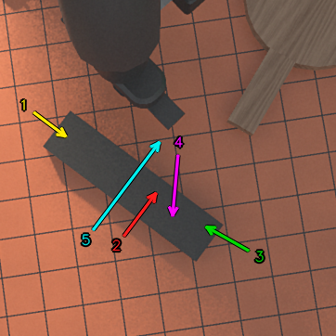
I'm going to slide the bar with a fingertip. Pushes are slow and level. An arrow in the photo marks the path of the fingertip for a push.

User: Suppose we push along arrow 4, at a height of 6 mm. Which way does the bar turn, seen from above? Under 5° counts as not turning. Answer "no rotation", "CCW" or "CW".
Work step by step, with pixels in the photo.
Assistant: The push goes from (177, 155) to (172, 215).
In the photo, it goes mostly down.
The center of mass is at (132, 186).
The push's line passes right of the center of mass.
Pushing down, right of the center of mass, turns it clockwise.
Answer: CW
